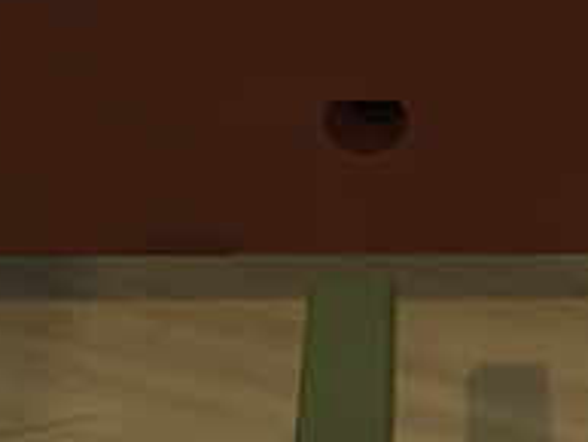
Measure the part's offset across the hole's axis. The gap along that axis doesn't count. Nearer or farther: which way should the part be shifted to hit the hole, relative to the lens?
Nearer
